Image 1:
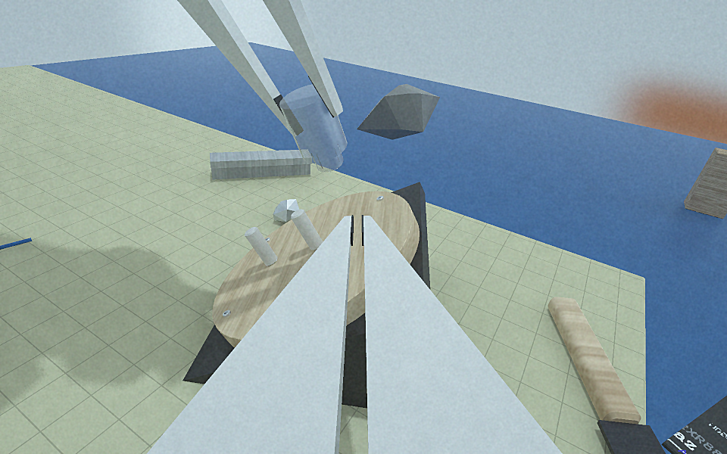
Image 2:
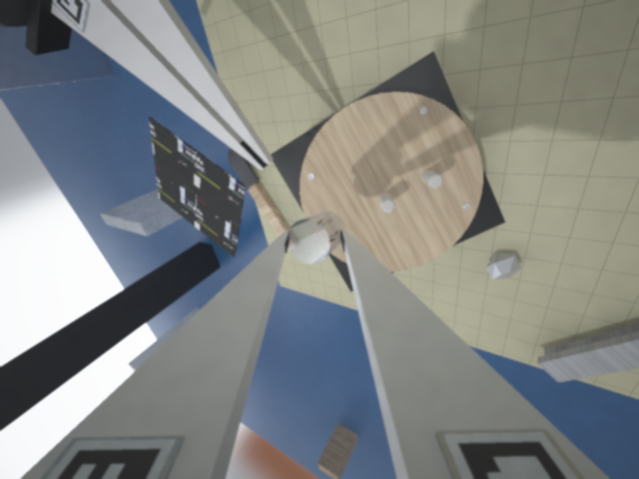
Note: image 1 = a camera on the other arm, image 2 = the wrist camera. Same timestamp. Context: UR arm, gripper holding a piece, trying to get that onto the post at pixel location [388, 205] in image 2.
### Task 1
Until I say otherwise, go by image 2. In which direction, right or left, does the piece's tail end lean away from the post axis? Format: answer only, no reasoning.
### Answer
Left
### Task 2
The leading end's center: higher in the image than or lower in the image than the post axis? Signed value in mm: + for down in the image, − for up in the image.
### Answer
+8.9
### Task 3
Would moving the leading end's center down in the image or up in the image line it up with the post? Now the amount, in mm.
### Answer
Up, 8.9 mm
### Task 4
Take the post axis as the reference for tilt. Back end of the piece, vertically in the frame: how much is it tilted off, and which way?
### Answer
4°, up
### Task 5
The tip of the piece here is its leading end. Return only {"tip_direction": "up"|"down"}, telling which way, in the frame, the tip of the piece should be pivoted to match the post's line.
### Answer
{"tip_direction": "up"}
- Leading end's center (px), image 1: (330, 164)
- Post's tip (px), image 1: (296, 212)
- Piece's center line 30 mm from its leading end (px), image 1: (307, 105)
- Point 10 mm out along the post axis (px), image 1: (287, 197)
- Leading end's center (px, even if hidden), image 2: (331, 227)
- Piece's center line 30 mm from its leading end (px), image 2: (311, 239)
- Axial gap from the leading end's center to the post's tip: 20.2 mm
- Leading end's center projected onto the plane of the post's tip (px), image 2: (334, 218)
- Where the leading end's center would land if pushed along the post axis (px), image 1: (349, 199)
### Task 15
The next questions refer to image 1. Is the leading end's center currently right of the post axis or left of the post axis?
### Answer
Right
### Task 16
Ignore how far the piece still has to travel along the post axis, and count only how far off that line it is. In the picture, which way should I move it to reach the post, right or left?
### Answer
left
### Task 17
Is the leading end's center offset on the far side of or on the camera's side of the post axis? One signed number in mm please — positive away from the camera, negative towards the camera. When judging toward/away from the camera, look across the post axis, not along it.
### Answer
-21.6
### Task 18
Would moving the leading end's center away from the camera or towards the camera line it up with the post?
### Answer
Away
